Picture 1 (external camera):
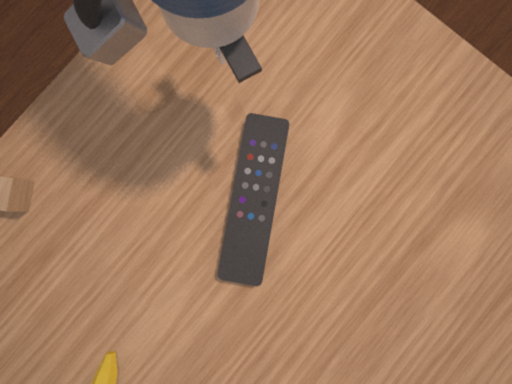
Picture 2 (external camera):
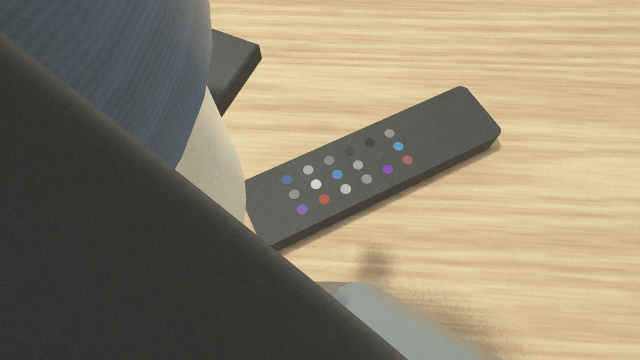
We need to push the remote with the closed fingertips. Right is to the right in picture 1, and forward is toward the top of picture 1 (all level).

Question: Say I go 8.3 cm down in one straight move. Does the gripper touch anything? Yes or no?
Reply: No
